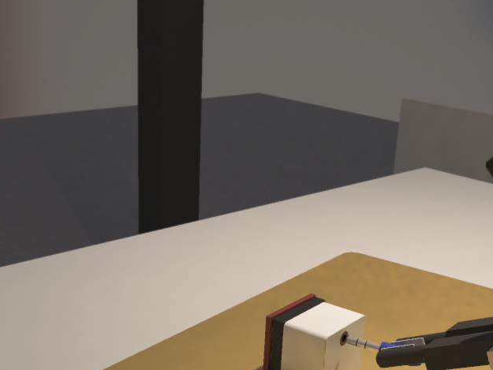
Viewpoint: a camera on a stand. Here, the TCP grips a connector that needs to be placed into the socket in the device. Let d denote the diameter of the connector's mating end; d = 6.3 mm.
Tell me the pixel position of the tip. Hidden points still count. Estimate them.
(347, 339)
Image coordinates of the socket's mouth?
(344, 338)
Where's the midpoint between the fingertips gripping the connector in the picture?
(388, 353)
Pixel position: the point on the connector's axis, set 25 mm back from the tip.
(375, 347)
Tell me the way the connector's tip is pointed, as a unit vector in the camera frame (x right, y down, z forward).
[-0.87, -0.24, 0.43]
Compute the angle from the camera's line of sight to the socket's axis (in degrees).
64 deg
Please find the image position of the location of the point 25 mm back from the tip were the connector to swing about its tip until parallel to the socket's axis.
(374, 348)
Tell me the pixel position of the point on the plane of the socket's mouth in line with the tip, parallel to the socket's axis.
(344, 338)
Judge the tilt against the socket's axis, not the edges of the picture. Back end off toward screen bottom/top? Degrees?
Toward screen top, 3°
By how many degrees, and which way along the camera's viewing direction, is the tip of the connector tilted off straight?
6° toward the camera
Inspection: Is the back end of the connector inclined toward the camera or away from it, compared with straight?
The back end is inclined 6° away from the camera.
